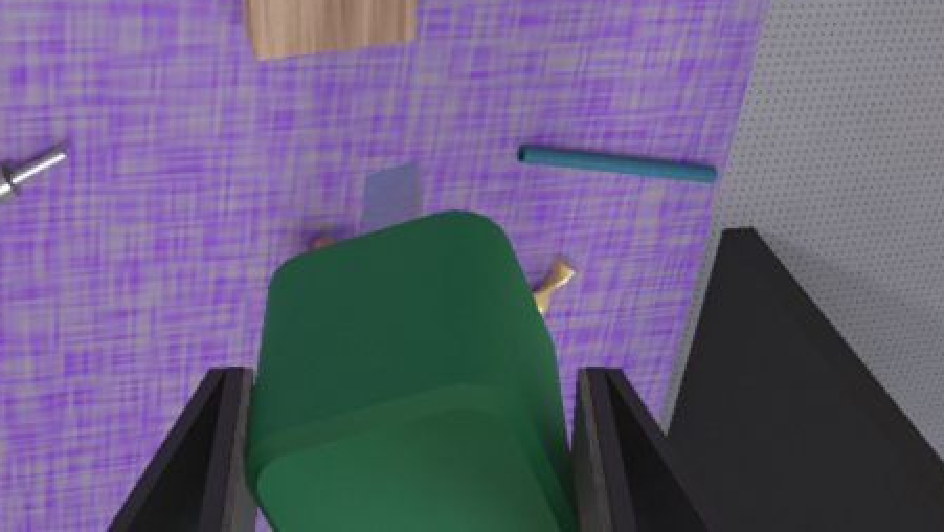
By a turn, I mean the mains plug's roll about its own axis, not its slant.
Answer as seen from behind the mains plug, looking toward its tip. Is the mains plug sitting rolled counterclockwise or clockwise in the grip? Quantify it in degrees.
21° counterclockwise

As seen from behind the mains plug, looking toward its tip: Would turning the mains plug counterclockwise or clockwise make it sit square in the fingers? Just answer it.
Clockwise

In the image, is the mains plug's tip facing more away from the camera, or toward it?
Away

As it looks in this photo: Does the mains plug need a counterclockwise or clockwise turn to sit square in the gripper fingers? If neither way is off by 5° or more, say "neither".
Clockwise
